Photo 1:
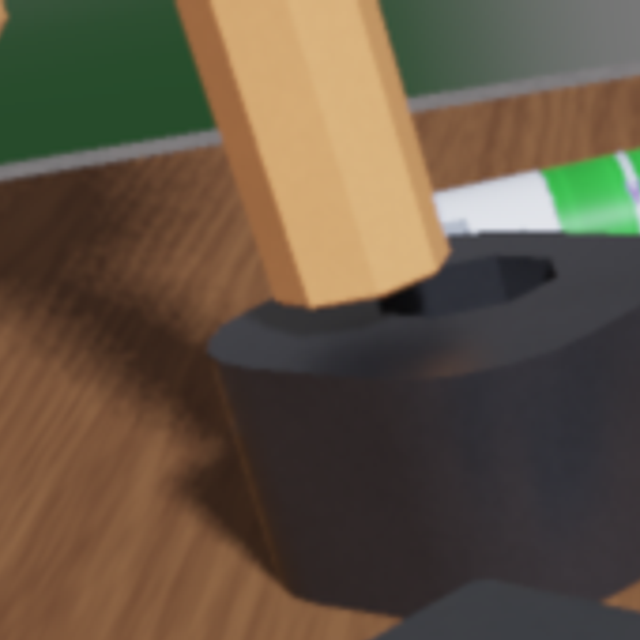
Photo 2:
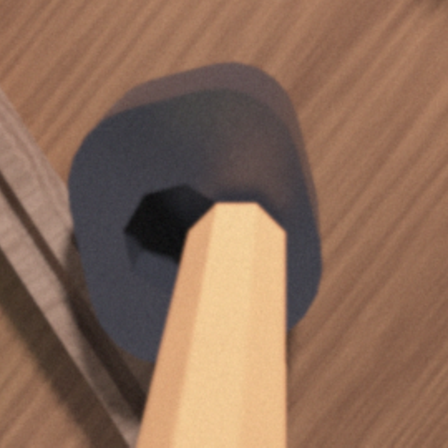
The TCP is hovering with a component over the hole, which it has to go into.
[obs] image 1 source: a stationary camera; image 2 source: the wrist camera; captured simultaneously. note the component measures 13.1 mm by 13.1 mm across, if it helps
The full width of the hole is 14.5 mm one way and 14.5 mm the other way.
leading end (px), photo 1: (364, 279)
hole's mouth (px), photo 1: (466, 285)
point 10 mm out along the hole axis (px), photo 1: (436, 162)
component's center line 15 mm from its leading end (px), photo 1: (304, 86)
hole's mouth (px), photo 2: (176, 239)
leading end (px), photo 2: (236, 251)
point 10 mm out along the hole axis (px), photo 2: (166, 269)
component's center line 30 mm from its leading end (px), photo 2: (221, 383)
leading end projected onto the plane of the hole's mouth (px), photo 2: (238, 241)
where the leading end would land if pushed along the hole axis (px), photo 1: (375, 319)
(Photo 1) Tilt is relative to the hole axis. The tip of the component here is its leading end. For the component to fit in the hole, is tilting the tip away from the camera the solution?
Yes
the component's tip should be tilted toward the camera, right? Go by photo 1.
no
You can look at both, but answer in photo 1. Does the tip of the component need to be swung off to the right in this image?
No.
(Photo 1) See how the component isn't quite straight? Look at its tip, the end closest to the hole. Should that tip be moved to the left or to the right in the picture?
Left
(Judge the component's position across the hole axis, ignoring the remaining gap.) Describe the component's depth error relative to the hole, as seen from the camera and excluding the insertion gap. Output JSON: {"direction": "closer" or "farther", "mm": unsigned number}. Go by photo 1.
{"direction": "closer", "mm": 4.1}
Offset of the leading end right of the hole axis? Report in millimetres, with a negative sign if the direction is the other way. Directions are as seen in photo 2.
8.5
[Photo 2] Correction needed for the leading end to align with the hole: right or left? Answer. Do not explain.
left
